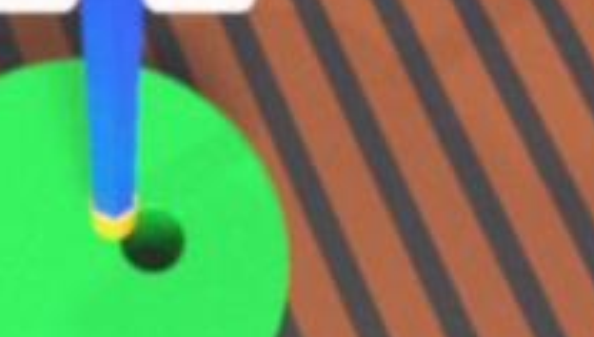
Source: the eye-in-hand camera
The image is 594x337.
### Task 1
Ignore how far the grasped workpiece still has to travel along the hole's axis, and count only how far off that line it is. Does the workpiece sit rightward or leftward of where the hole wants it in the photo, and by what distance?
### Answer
Leftward, 6 mm
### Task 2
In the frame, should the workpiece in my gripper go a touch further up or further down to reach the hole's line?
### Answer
down
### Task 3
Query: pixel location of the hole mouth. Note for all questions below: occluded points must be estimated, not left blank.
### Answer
[152, 239]
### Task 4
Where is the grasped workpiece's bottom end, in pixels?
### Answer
[113, 217]
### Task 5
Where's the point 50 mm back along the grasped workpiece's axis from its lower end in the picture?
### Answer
[112, 123]
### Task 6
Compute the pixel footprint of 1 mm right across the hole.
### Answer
6.1
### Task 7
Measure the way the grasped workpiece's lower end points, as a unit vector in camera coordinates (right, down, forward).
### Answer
[0.00, 0.42, 0.91]
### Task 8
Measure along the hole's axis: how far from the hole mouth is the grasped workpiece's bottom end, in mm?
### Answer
Hard to tell when looking along the axis: about 0 to 23 mm. A side view would help.
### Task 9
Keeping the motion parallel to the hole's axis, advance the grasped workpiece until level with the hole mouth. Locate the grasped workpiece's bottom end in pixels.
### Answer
[113, 224]
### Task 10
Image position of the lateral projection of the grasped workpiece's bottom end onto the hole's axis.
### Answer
[152, 232]
